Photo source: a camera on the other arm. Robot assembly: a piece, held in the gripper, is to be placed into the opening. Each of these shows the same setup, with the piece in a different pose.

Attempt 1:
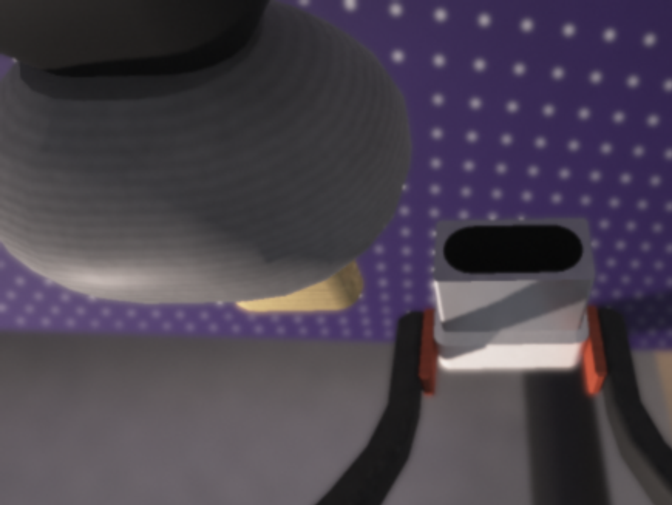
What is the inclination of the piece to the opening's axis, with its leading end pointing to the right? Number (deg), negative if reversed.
0

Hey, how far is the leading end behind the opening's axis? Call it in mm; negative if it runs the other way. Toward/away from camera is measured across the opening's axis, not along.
0

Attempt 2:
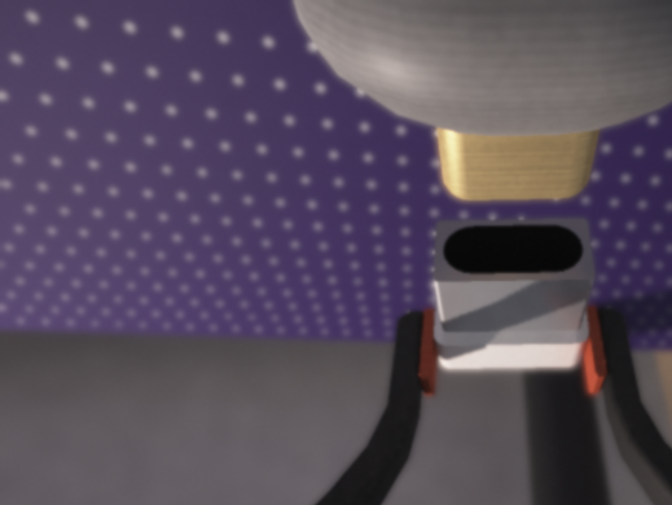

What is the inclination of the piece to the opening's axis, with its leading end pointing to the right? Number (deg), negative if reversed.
0

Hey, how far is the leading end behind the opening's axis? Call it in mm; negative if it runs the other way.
0

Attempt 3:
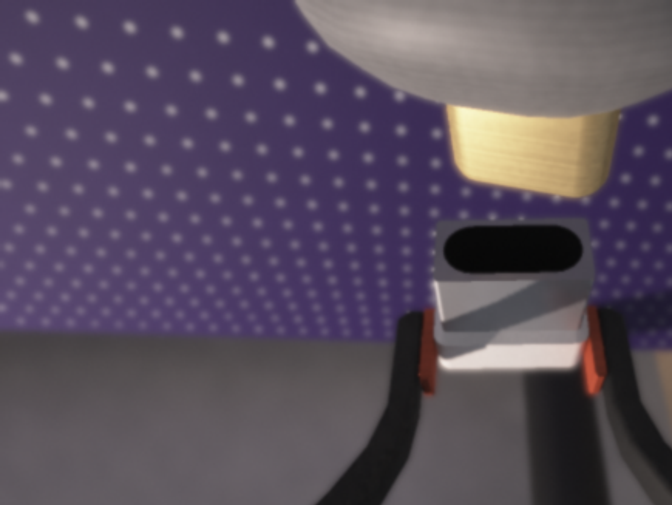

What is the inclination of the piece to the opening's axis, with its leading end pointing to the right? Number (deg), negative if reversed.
+3

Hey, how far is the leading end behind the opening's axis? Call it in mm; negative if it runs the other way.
-2

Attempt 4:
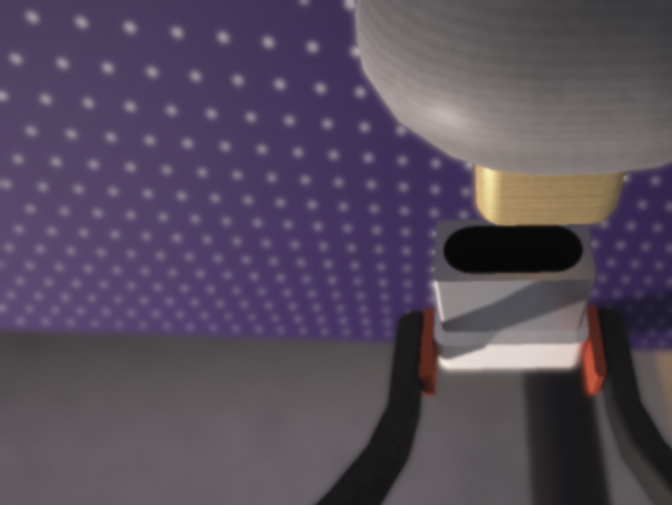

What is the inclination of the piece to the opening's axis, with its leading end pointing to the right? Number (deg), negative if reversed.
0

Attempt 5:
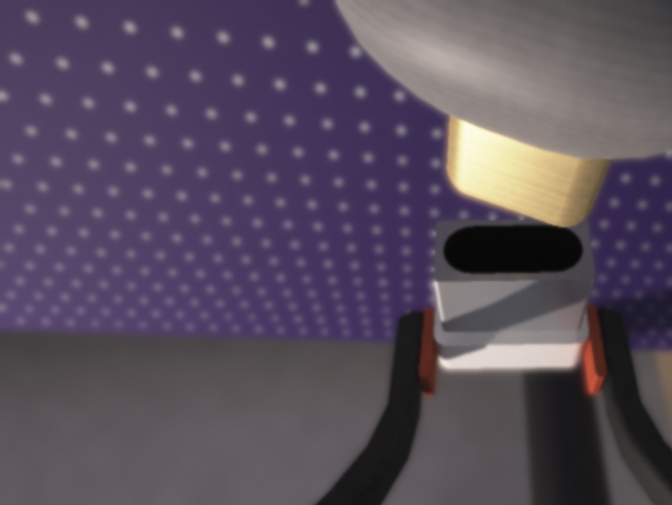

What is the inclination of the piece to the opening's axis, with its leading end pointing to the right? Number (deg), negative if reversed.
-8

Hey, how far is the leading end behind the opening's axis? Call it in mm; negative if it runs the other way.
-2

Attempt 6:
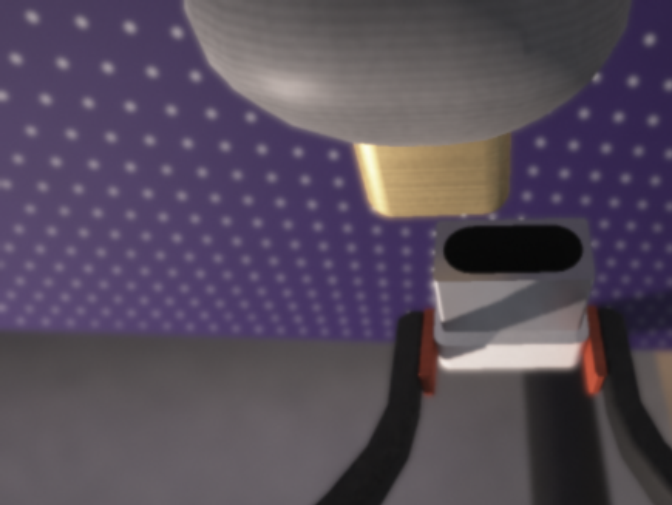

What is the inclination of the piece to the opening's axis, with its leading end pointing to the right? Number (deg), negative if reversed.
0

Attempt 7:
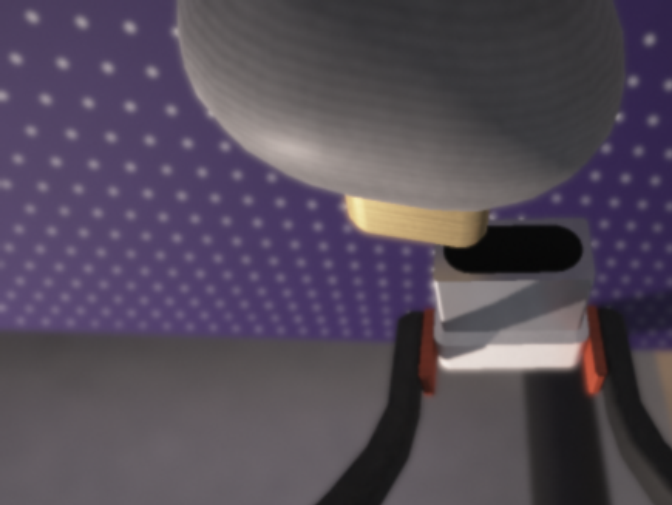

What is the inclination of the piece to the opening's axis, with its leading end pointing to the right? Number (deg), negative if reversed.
-8

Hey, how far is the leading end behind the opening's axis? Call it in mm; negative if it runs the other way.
-1

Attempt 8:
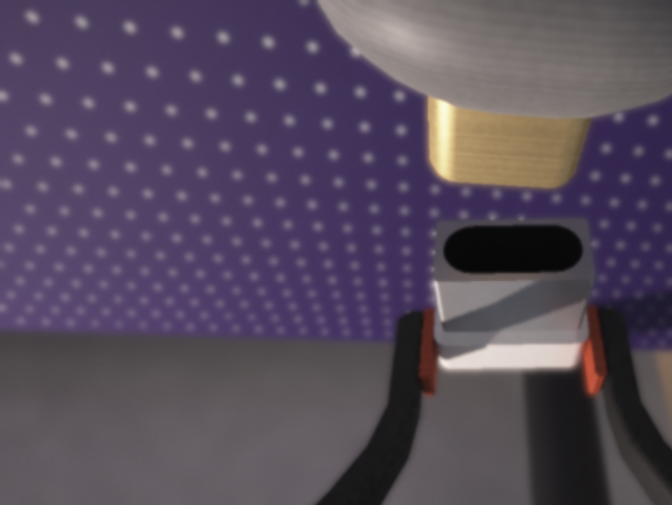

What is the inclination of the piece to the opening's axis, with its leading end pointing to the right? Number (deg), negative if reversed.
-6

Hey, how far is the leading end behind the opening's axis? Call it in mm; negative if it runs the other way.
+1
